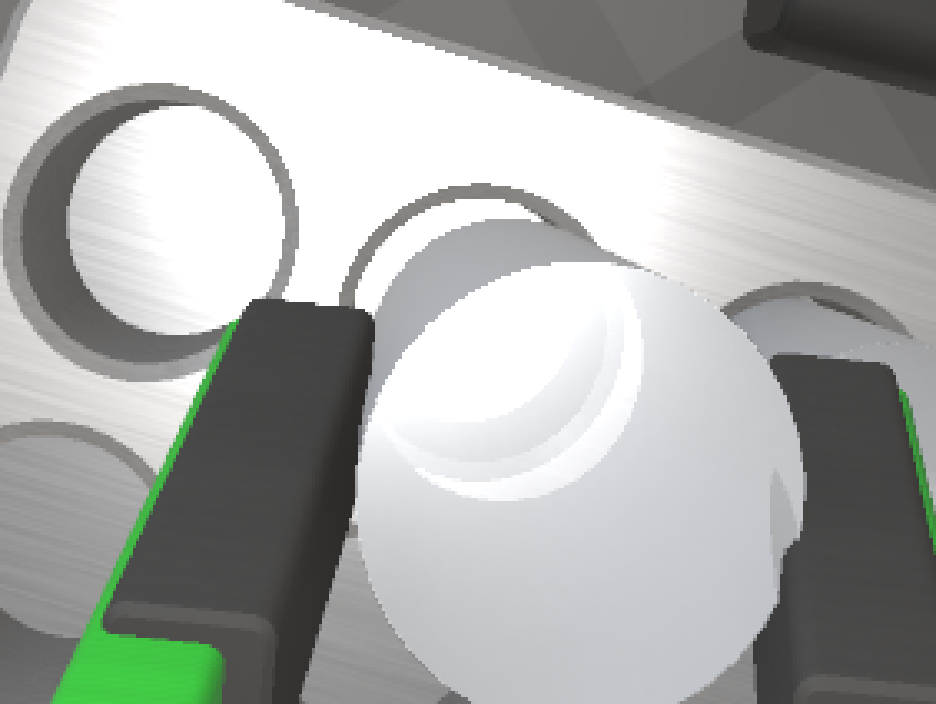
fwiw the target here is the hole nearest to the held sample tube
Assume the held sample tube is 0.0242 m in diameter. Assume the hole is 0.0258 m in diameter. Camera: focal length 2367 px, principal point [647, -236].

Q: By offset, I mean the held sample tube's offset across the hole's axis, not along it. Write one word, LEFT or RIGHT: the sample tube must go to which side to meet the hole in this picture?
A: LEFT

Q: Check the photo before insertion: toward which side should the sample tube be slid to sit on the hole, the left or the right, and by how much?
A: The left, 1 mm

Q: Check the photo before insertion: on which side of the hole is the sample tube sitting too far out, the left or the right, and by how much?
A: The right, 1 mm
